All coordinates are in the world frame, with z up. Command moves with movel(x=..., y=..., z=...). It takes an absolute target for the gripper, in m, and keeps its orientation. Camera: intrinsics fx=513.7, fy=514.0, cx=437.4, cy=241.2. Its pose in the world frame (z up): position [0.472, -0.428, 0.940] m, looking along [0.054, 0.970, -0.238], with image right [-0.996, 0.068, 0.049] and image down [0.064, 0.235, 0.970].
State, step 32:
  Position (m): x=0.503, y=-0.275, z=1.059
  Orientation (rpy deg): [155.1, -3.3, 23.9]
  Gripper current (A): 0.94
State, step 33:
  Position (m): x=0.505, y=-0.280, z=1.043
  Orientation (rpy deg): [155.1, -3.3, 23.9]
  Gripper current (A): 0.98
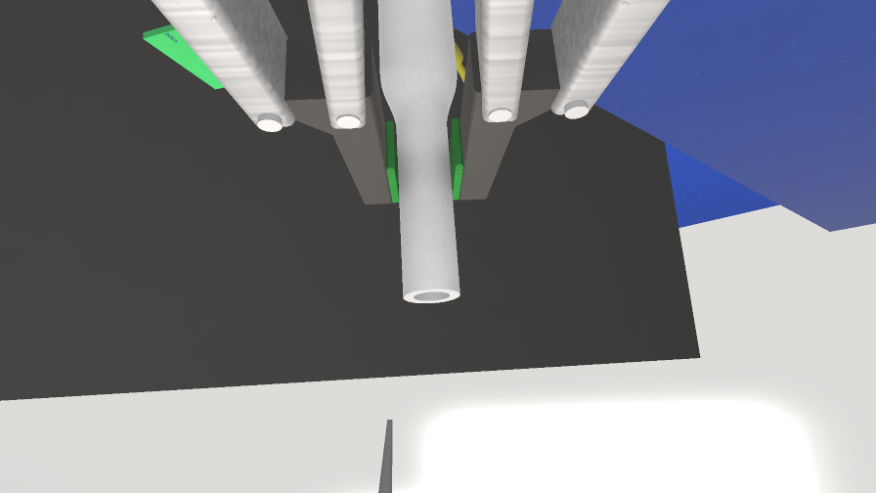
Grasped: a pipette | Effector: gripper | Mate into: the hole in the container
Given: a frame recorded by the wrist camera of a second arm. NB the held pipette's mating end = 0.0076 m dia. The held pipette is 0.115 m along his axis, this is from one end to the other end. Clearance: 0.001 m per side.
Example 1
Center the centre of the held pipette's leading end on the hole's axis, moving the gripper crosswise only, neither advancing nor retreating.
movel(x=0.488, y=-0.307, z=1.040)
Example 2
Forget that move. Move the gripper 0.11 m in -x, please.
movel(x=0.395, y=-0.280, z=1.043)
